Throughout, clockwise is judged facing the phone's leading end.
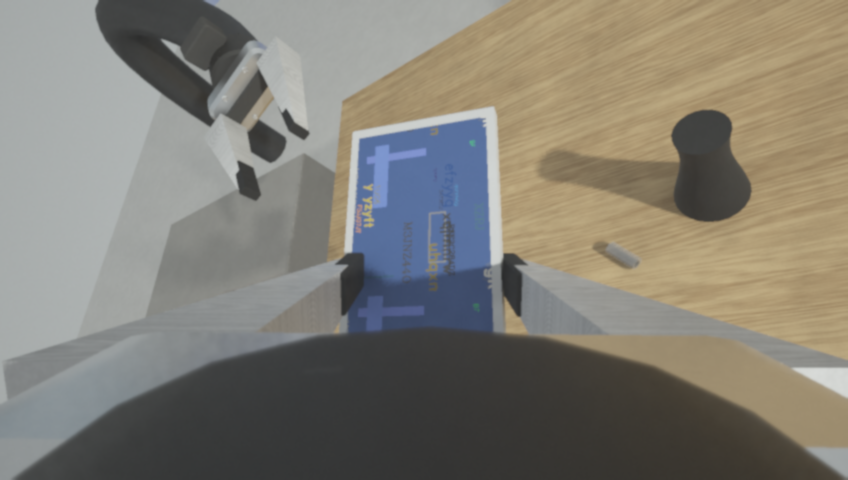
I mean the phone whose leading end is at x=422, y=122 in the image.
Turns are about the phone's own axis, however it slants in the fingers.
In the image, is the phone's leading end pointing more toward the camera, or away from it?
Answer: away
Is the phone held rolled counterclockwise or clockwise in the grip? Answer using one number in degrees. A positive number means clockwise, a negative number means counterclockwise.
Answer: 17.8
